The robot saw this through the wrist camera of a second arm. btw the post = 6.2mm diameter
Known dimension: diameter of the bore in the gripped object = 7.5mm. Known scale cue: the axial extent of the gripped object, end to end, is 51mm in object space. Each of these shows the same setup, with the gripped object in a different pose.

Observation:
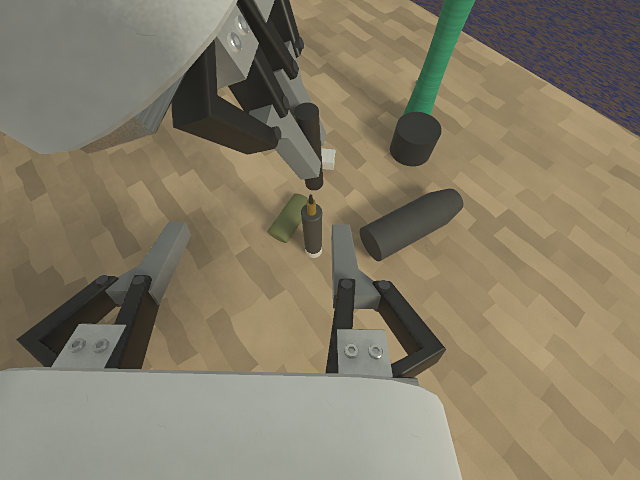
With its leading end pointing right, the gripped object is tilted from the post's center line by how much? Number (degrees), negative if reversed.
3
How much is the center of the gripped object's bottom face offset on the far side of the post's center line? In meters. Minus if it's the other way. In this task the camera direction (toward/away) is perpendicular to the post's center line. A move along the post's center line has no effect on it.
0.0006
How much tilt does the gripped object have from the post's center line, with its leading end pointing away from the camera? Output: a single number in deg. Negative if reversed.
0
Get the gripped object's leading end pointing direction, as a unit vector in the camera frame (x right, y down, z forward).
[0.06, 0.44, 0.90]

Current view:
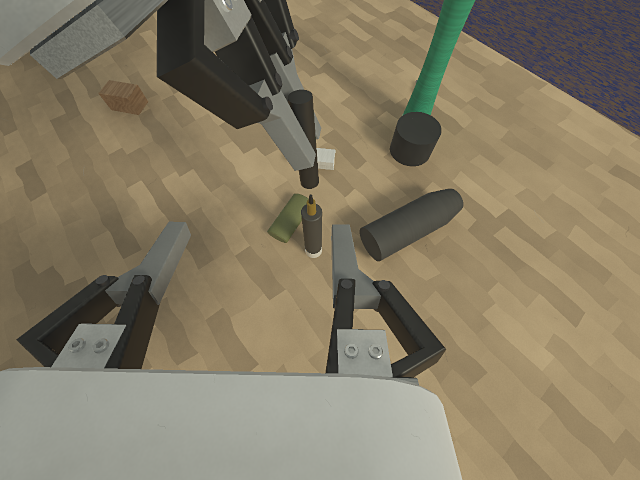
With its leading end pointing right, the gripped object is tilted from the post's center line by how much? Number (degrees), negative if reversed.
2
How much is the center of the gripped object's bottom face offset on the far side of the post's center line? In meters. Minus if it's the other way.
-0.0013
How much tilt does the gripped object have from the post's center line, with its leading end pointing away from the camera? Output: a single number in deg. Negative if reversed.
-8
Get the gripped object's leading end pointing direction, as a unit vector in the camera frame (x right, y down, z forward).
[0.06, 0.56, 0.83]

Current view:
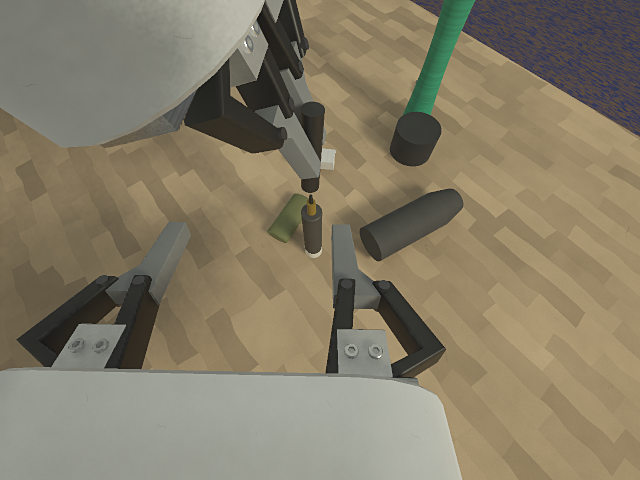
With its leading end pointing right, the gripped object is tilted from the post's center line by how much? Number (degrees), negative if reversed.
-3
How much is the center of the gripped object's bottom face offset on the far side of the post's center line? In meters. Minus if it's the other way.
0.0000
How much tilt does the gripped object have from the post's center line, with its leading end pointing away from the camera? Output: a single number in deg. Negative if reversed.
-5
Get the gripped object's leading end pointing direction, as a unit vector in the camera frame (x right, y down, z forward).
[-0.04, 0.51, 0.86]

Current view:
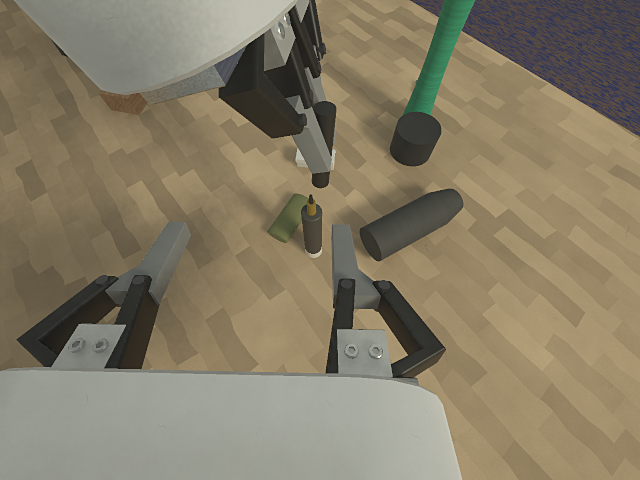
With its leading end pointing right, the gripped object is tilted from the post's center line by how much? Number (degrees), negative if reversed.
-3
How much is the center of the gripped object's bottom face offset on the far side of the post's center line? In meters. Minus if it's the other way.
0.0068
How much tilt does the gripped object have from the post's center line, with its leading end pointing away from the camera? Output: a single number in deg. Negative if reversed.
-5
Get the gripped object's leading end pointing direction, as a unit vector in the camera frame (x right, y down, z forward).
[-0.03, 0.51, 0.86]

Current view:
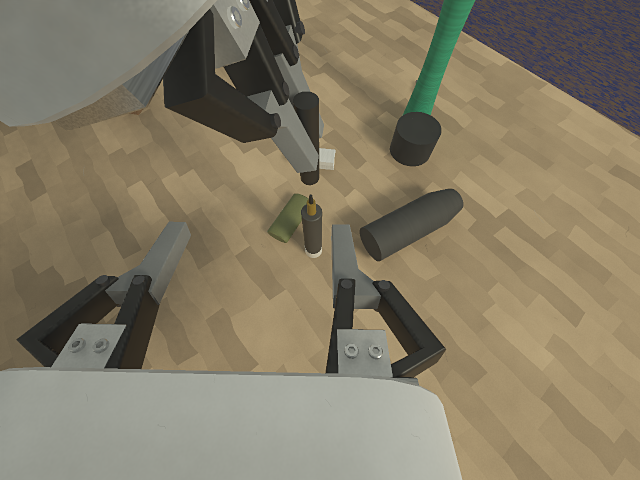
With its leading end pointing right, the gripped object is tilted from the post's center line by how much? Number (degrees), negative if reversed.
0
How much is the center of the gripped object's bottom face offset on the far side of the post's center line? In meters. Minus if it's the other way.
0.0000
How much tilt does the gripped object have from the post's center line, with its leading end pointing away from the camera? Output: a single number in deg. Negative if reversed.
0
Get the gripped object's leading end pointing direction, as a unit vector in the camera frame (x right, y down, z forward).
[0.01, 0.44, 0.90]

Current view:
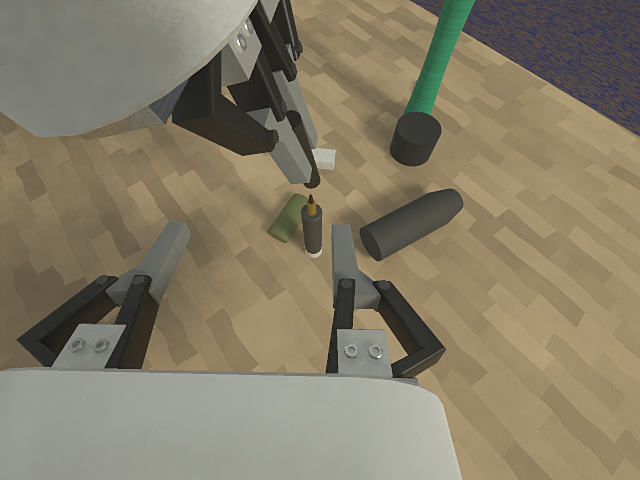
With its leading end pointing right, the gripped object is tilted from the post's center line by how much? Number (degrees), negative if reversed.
10
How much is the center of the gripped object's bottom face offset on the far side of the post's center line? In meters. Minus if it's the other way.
0.0033
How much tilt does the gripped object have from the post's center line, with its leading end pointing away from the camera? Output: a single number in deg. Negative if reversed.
5
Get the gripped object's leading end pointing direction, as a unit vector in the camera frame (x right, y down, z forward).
[0.18, 0.34, 0.92]

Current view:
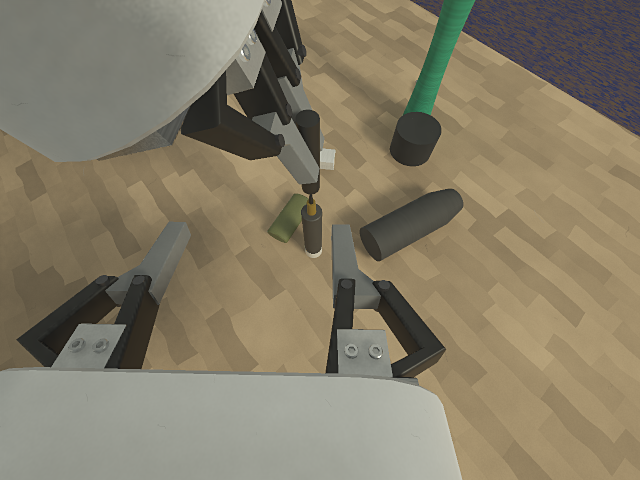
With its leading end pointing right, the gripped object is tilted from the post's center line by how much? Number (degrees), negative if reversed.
0
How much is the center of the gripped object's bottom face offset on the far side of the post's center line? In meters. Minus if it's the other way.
-0.0001
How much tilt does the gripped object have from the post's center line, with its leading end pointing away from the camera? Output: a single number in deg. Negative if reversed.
0
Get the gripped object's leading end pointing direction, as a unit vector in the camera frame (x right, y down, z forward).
[0.01, 0.44, 0.90]
